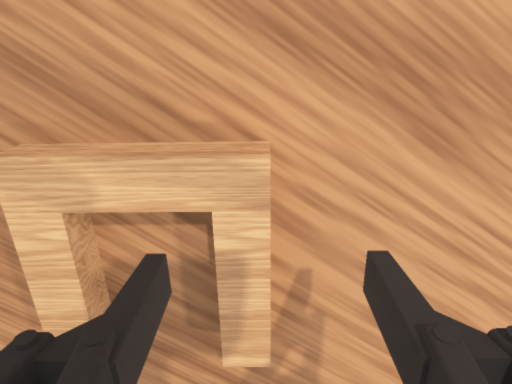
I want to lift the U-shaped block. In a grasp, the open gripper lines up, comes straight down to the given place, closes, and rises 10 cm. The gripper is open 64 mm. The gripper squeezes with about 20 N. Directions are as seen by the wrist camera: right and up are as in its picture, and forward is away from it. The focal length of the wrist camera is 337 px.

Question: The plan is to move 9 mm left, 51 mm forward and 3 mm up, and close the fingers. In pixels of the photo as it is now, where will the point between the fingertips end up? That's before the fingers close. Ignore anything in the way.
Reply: [243, 240]

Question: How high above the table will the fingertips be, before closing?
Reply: 5 mm

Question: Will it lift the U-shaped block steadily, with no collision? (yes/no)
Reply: yes

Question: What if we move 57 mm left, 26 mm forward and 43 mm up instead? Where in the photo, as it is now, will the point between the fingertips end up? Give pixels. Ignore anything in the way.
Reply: [125, 152]

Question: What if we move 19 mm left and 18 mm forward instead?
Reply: [214, 261]

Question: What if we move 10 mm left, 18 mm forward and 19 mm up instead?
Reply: [239, 211]
